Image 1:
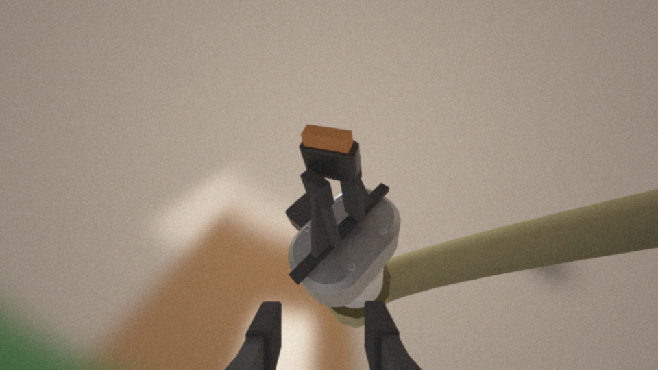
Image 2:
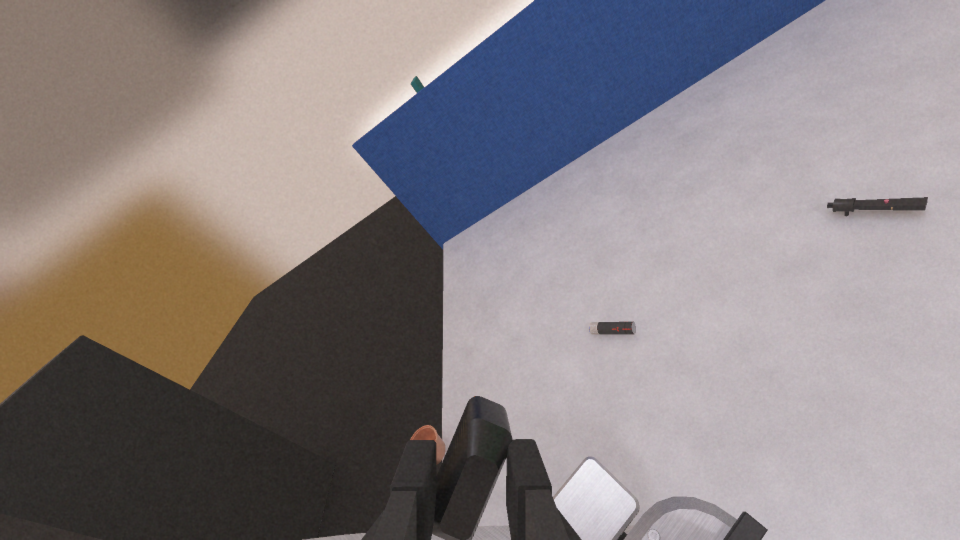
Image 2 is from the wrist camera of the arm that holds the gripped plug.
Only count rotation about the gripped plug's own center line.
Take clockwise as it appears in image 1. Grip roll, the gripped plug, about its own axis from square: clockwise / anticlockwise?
anticlockwise
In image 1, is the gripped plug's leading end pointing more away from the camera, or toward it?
toward
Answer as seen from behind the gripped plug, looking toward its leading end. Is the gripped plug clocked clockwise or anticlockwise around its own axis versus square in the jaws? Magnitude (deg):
23° clockwise
